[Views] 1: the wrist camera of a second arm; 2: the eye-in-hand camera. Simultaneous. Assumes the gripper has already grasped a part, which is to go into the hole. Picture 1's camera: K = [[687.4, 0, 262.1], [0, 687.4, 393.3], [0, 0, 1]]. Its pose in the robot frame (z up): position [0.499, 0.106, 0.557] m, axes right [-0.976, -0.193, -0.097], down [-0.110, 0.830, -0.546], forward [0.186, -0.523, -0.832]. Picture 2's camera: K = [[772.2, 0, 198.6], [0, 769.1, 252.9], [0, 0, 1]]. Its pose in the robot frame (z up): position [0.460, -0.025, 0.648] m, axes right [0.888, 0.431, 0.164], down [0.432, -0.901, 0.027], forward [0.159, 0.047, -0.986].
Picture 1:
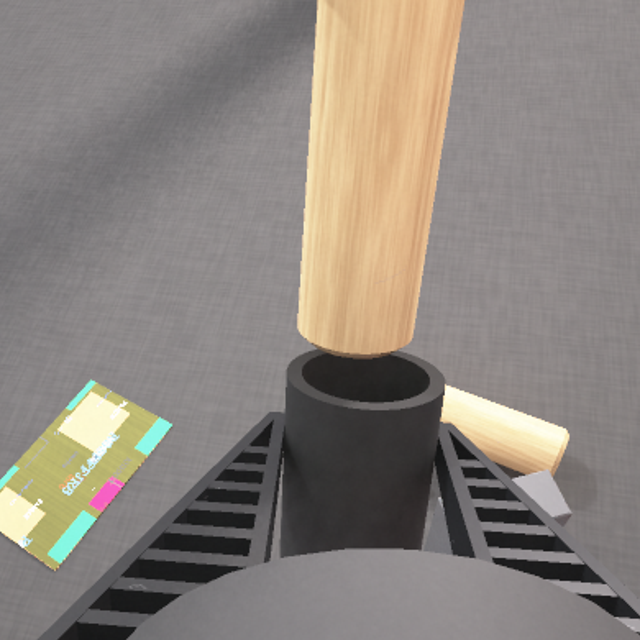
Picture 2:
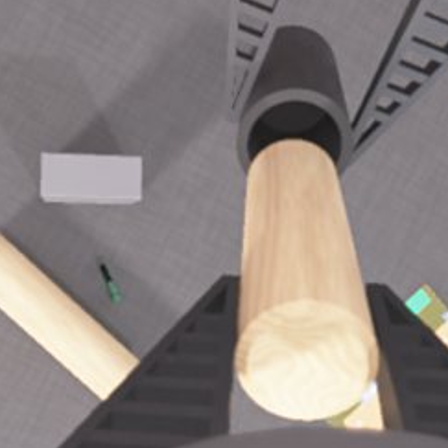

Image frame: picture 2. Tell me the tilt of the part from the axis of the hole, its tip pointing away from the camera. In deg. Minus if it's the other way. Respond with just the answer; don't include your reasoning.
4
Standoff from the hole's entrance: 5 mm
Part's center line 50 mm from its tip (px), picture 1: (381, 83)
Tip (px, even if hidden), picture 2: (291, 179)
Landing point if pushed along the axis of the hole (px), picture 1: (352, 359)
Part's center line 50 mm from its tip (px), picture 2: (298, 257)
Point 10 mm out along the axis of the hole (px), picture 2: (295, 159)
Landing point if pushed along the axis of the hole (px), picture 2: (291, 172)
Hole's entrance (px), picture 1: (365, 374)
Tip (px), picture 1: (353, 336)
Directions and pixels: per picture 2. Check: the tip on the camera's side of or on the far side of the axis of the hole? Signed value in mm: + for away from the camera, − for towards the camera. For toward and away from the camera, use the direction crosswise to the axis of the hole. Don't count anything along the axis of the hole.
8
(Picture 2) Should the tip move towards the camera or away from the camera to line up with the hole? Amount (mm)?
Towards, 8 mm
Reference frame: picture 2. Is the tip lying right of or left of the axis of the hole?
Left
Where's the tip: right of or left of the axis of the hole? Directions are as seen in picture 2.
Left
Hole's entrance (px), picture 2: (294, 145)
